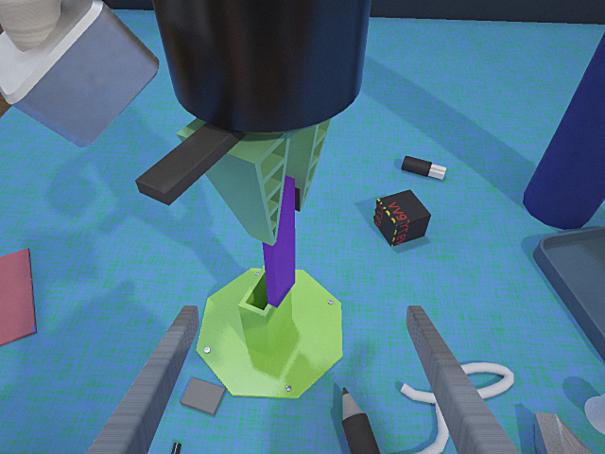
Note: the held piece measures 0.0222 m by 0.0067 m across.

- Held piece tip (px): [282, 292]
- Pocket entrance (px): [265, 289]
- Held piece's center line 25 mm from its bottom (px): [280, 268]
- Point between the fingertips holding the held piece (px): [277, 220]
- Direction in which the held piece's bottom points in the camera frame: [-0.01, 0.67, 0.74]
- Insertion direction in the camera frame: [0.00, 0.67, 0.74]
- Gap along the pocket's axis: 8.1 mm
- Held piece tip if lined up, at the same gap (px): [264, 282]
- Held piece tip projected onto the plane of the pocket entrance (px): [282, 299]
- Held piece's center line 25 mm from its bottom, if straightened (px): [280, 269]
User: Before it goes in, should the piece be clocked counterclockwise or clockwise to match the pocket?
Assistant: counterclockwise
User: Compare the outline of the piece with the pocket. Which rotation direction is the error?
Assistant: Clockwise
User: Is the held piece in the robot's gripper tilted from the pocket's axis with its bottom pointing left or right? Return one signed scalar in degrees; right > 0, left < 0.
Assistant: 0
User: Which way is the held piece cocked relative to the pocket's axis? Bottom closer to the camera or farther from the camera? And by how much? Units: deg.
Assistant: 0 deg
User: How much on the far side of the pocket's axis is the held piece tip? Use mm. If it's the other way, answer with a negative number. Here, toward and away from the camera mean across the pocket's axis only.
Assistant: -9.4
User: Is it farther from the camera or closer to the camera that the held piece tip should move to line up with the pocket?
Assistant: Farther
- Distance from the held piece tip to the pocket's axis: 14.1 mm
